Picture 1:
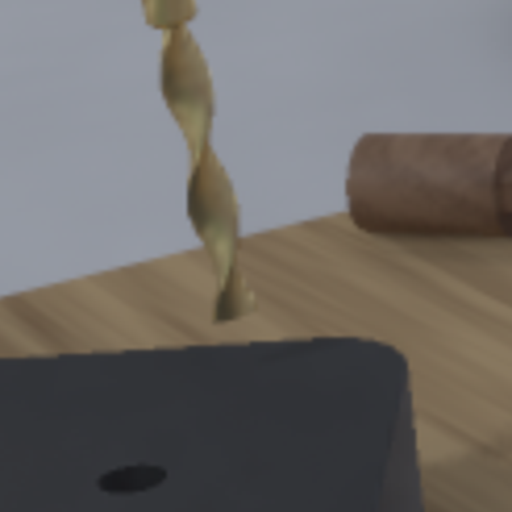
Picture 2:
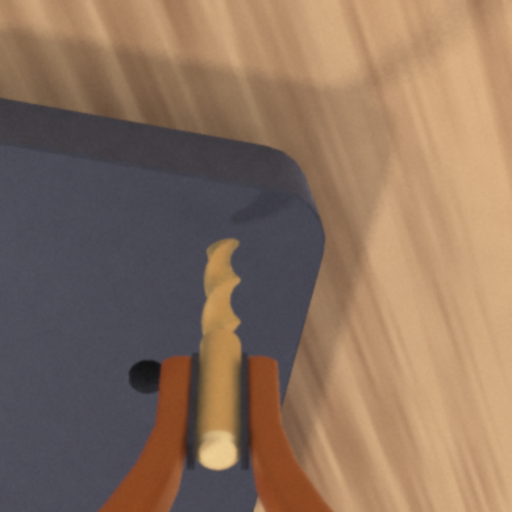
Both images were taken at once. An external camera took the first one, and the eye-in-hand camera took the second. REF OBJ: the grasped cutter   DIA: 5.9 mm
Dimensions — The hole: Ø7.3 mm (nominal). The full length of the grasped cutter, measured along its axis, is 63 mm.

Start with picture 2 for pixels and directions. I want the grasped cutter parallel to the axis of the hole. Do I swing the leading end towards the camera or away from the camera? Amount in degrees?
towards, 1°
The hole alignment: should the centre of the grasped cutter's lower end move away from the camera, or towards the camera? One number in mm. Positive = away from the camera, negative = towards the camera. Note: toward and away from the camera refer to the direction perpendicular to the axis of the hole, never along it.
27.7
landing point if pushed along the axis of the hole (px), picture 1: (242, 368)
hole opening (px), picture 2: (147, 376)
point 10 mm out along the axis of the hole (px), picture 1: (119, 388)
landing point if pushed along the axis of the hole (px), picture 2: (220, 231)
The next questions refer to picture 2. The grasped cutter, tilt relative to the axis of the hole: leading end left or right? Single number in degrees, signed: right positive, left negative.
5
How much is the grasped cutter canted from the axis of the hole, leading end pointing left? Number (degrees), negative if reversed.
-5
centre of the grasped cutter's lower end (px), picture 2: (222, 247)
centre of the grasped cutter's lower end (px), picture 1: (236, 315)
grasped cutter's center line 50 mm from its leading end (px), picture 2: (219, 398)
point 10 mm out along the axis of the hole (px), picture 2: (148, 405)
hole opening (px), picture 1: (132, 478)
